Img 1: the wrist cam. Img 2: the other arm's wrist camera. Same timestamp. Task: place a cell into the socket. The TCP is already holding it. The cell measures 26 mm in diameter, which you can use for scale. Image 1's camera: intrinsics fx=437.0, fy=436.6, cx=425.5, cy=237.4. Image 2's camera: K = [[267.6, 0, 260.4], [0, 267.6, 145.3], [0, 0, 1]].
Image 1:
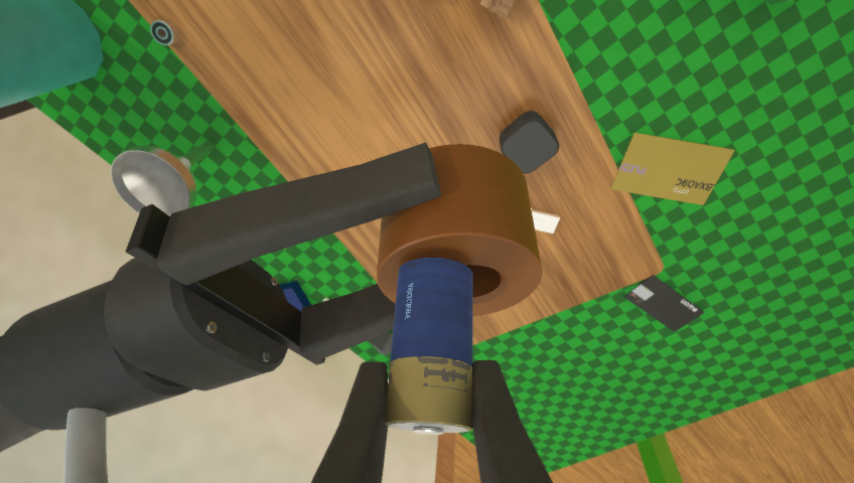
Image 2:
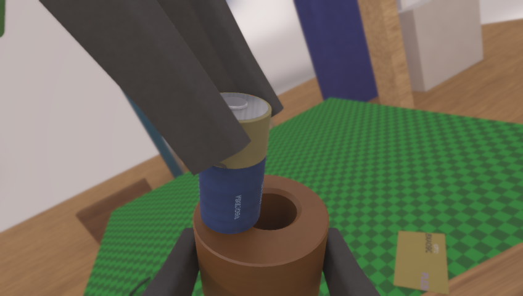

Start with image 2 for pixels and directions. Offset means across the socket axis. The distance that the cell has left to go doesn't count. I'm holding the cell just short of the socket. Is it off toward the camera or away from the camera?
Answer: It's off toward the camera.

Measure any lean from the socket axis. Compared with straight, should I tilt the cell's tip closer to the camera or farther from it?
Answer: Closer to the camera.

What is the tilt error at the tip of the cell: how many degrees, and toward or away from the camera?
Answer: 5° away from the camera

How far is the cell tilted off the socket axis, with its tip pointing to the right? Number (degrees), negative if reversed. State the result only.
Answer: -5

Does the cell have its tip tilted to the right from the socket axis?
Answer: No

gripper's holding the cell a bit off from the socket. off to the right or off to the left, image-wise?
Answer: to the left

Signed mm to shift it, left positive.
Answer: -17.4 mm
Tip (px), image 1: x=435, y=273
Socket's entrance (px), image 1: x=466, y=286
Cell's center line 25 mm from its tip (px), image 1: x=432, y=344
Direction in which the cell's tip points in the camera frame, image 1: [0.05, -0.87, 0.49]
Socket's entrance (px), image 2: x=268, y=206
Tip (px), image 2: x=230, y=210
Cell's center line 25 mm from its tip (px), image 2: x=232, y=164
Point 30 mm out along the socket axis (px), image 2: x=269, y=149
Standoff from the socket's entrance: 0.27 cm
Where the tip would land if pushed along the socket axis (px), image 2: x=230, y=215
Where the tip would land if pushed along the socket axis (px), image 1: x=435, y=267
